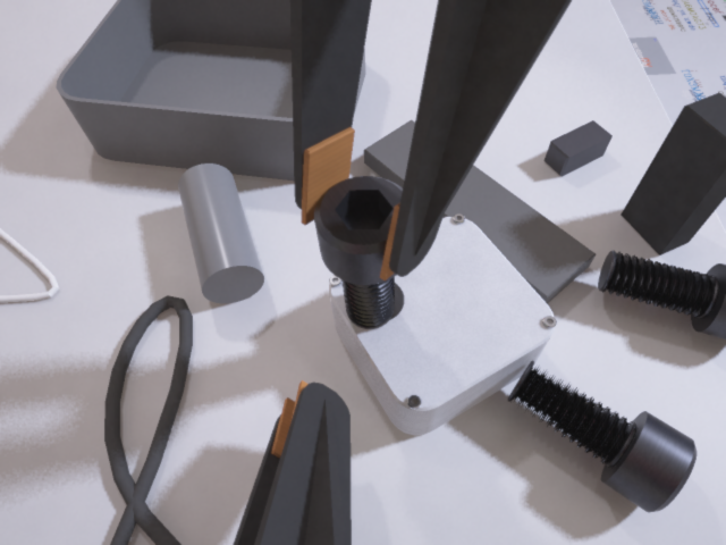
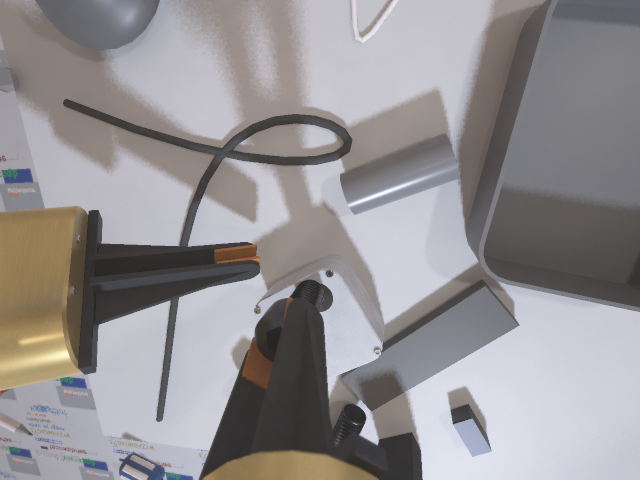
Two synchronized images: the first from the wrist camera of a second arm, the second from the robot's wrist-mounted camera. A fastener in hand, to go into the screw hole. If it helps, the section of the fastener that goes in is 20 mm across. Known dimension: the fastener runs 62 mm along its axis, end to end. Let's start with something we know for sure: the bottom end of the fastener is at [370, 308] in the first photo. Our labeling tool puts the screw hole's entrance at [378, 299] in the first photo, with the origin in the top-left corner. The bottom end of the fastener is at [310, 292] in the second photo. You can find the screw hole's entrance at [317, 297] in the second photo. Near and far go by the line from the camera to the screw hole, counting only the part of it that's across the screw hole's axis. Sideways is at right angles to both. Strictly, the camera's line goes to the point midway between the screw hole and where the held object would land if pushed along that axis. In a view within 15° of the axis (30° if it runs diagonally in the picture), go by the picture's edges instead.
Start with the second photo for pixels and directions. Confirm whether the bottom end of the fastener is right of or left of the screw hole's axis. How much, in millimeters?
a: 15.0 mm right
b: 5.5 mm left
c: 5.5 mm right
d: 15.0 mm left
b
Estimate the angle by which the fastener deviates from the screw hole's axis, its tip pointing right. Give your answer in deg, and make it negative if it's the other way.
0
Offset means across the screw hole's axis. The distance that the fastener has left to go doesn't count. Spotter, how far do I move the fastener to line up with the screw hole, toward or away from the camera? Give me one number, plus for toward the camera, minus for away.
-0.9 mm
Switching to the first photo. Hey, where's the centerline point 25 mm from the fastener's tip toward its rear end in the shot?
[368, 275]
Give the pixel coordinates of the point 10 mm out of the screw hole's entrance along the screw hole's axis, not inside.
[378, 286]
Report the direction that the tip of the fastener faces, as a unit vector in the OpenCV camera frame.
[0.04, 0.54, 0.84]
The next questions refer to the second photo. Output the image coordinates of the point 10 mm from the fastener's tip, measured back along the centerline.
[307, 298]
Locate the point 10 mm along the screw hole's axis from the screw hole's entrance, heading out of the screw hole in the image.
[314, 304]
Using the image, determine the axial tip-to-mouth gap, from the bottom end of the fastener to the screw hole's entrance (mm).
0.1
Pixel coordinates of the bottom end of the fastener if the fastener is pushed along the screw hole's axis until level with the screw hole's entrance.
[310, 292]
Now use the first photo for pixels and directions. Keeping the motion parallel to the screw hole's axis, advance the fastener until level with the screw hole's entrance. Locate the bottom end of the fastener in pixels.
[370, 308]
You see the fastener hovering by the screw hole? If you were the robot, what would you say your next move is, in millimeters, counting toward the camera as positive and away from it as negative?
-4.3 mm
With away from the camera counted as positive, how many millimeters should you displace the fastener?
4.3 mm
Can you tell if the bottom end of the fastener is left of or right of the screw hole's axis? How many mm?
3.6 mm left
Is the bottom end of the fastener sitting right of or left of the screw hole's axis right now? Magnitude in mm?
3.6 mm left
